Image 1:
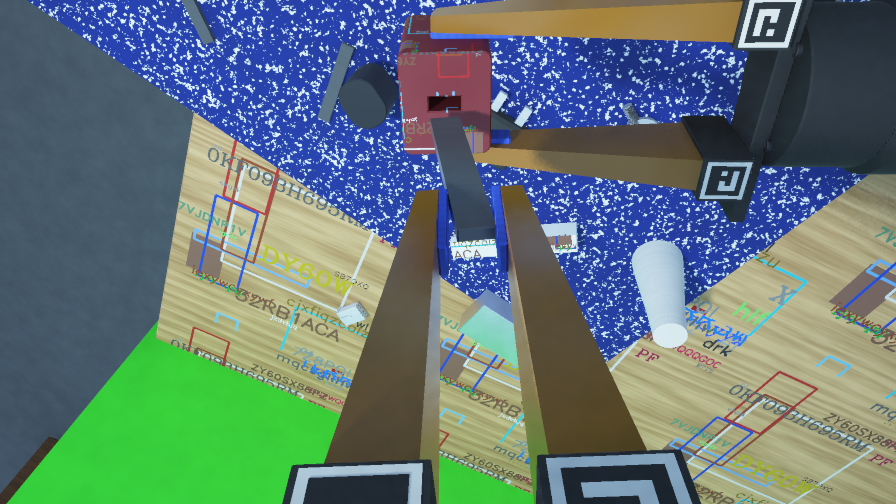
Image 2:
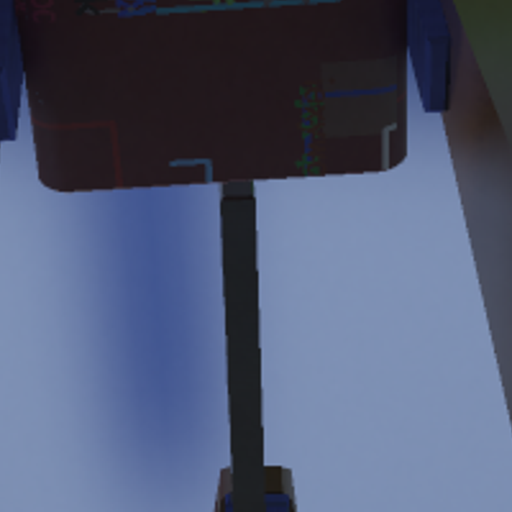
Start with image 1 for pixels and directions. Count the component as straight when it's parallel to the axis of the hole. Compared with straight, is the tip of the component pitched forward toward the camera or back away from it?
The tip is pitched back away from the camera.
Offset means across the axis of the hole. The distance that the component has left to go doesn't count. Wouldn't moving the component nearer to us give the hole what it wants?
Yes
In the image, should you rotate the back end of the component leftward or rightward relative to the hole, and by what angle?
Leftward, 7°
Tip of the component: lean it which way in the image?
Right
